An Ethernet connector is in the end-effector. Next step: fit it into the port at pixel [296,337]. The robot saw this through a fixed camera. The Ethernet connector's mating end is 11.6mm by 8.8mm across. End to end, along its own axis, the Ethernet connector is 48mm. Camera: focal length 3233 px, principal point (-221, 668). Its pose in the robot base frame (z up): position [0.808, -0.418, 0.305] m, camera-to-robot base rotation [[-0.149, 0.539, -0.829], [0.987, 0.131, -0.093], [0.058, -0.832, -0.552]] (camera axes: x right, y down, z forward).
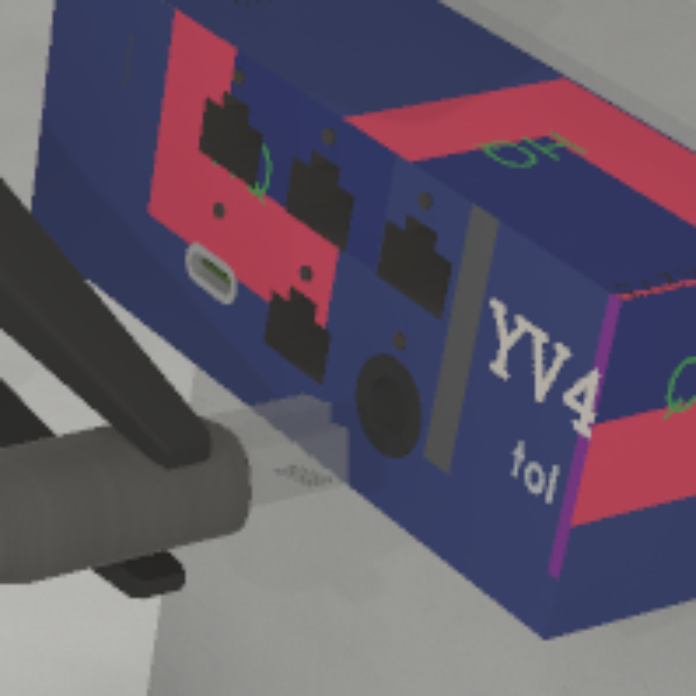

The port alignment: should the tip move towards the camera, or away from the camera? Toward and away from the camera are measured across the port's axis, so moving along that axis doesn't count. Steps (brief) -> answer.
Tip at (319, 444), port at (296, 337)
Gap along the axis ≈ 11.5 mm
Pushed straight in, it lands at (399, 425)
Its miss has a component of 82.4 px towards the camera
Scale that way ≈ 5.02 px/mm
Offset = 82.4 / 5.02 = 16.4 mm
Final answer: away

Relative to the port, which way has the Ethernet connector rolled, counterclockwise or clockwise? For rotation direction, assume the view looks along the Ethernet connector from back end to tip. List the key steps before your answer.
Across its tip, its midline runs from (318, 407) to (319, 481)
Matched to the port, that would run from (324, 411) to (313, 477)
So it's rolled about 15° counterclockwise
Final answer: counterclockwise

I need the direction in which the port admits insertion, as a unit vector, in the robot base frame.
[-0.60, 0.80, 0.00]

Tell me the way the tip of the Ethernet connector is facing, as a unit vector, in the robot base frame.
[-0.58, 0.82, 0.02]

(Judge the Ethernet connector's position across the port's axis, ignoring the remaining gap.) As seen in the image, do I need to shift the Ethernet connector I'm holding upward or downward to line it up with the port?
upward

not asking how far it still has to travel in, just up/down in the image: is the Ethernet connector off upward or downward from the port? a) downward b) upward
a

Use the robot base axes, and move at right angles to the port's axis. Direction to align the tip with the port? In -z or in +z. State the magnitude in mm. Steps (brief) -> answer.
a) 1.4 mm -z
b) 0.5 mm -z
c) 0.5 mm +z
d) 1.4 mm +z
Move down in the image ≈ -12.8 mm, along [0.45, 0.34, -0.83]
Move away from the camera ≈ 16.4 mm, along [-0.66, -0.49, -0.56]
z: -12.8 × -0.83 + 16.4 × -0.56 = 1.4 mm
Final answer: d
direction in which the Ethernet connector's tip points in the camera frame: [0.89, -0.22, 0.40]
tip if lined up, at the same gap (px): (217, 354)
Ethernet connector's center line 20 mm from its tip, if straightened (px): (174, 478)
